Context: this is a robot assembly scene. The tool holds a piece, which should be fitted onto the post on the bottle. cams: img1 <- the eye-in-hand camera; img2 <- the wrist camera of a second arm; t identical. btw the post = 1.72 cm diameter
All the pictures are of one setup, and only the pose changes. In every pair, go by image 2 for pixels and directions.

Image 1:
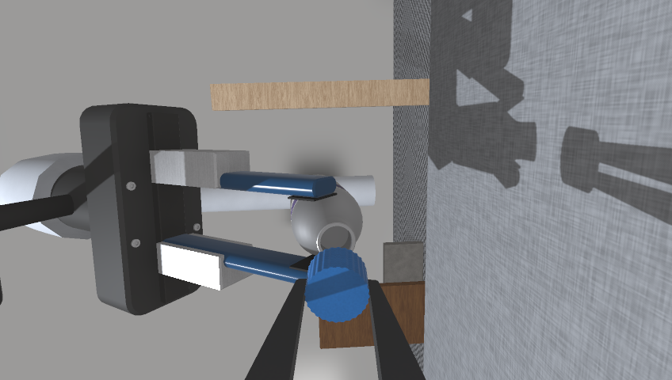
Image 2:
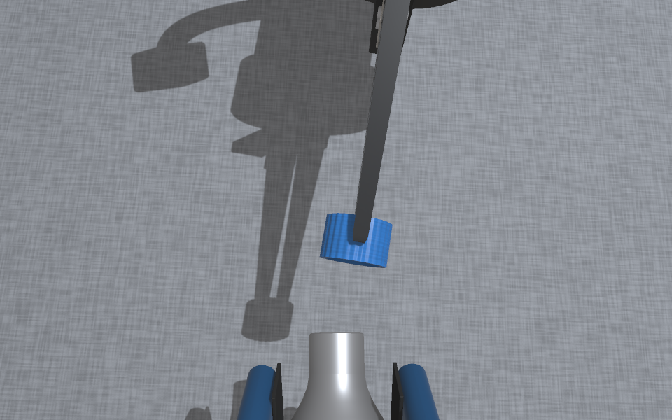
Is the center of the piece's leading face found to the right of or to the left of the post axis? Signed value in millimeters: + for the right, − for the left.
5.5

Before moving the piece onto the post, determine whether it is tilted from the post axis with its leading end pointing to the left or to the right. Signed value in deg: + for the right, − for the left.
-10

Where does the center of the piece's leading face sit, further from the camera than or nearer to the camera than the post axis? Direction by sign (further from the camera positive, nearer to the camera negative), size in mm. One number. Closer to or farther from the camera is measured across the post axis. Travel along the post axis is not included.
-2.5

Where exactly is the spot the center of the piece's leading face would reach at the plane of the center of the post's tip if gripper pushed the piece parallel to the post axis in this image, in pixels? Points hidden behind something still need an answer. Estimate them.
(354, 332)

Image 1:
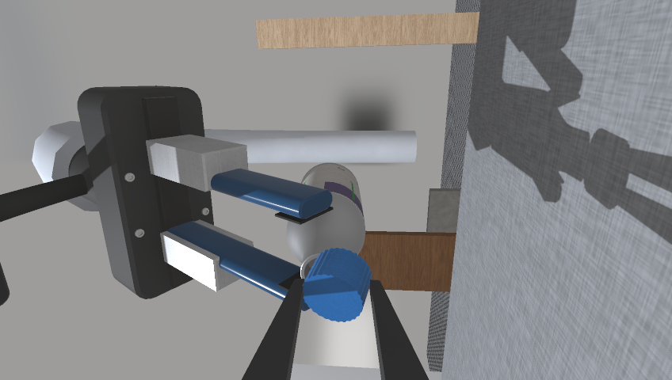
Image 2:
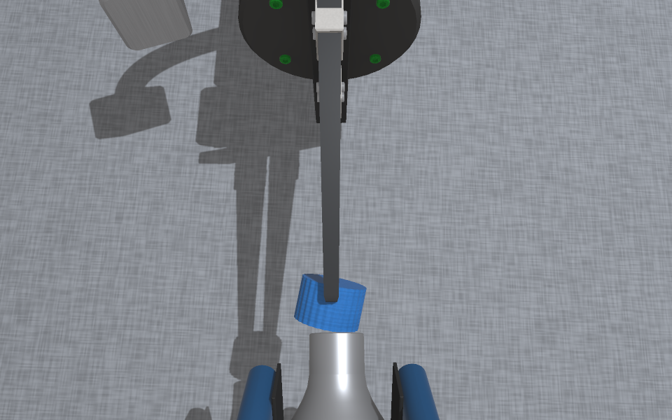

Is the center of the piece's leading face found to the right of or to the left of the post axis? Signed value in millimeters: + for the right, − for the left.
-3.4

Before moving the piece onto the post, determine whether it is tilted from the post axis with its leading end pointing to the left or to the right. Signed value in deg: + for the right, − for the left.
-12

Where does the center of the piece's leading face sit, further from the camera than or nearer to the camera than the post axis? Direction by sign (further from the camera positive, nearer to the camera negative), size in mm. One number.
7.9

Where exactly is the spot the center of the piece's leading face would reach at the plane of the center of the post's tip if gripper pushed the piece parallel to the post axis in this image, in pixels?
(326, 334)

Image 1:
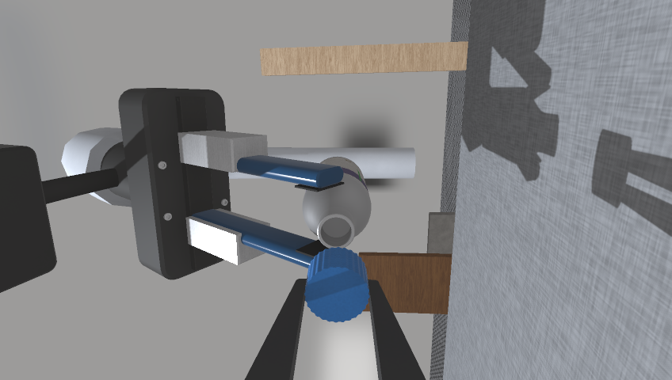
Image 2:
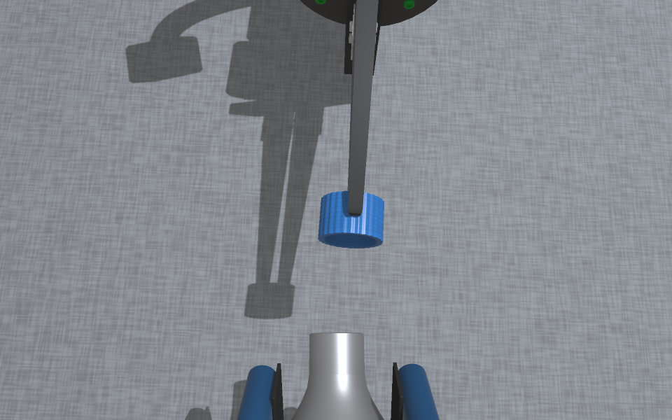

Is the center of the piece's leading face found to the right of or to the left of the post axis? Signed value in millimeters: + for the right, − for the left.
4.9

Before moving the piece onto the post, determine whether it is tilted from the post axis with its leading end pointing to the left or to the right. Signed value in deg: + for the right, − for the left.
-4

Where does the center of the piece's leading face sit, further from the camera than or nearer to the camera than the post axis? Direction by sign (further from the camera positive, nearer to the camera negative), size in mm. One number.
0.8

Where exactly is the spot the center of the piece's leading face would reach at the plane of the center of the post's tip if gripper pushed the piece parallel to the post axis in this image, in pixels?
(352, 333)

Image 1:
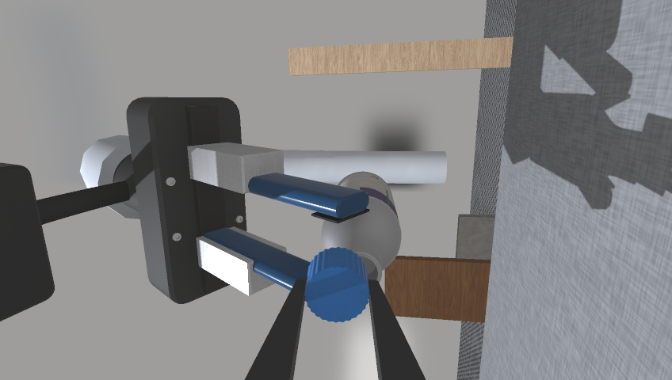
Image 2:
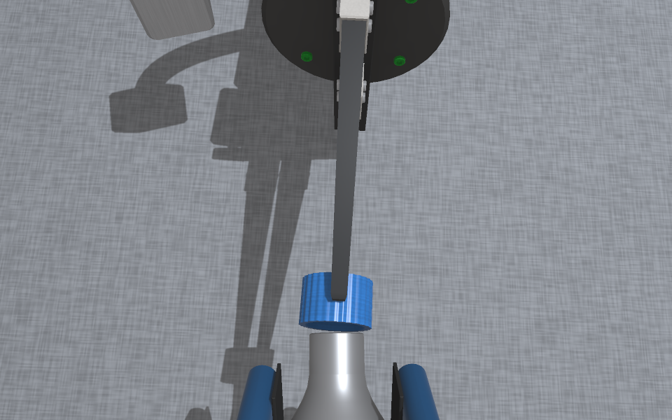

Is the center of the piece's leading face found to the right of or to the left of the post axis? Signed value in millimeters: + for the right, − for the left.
-0.5

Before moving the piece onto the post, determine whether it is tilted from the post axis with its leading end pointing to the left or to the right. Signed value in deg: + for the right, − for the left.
-4

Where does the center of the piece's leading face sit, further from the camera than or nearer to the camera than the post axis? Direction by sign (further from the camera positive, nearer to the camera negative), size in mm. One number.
-8.1

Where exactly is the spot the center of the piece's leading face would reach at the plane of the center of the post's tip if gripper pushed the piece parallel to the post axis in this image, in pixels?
(335, 332)

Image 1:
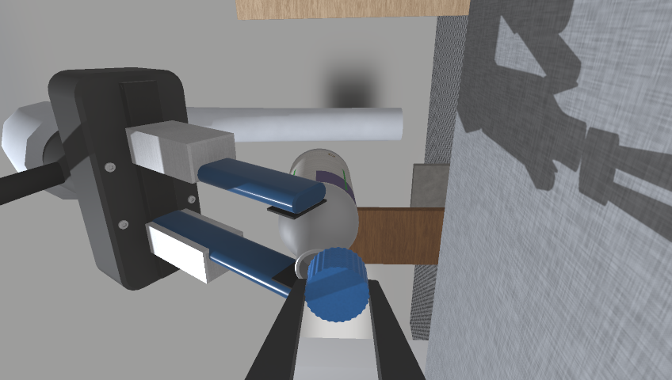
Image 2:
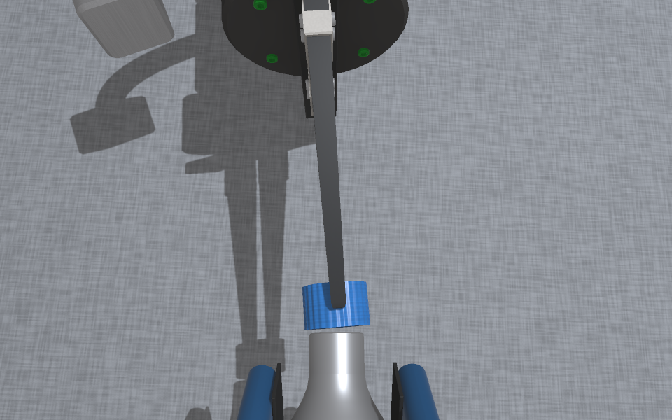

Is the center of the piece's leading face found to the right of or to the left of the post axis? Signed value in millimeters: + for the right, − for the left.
0.3

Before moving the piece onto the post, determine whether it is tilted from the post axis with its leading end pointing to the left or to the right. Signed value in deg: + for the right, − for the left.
4

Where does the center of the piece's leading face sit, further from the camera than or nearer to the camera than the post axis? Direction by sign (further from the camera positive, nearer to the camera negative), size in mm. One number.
7.3

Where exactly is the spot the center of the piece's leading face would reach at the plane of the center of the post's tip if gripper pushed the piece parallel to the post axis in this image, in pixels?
(337, 334)

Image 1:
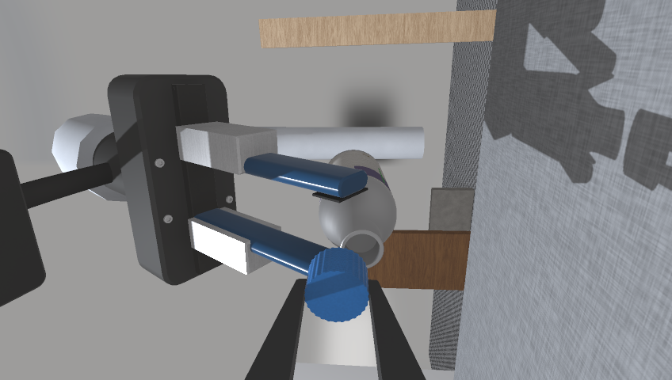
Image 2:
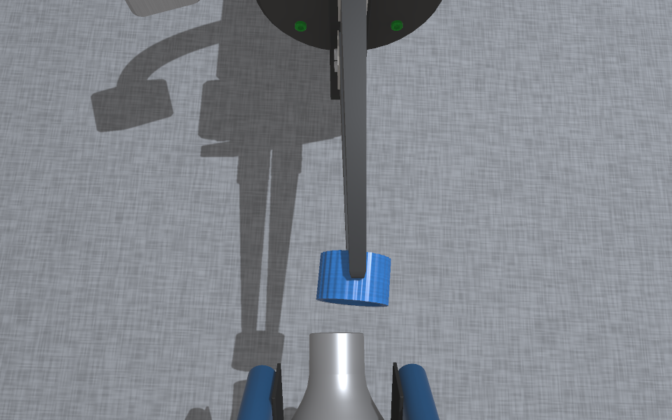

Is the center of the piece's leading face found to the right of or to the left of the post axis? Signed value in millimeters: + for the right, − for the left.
4.9

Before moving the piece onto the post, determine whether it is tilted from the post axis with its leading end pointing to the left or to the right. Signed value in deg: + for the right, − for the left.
-6

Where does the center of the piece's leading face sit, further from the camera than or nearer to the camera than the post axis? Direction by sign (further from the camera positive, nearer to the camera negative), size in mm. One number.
-9.2

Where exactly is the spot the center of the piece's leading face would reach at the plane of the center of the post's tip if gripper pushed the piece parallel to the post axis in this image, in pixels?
(352, 331)
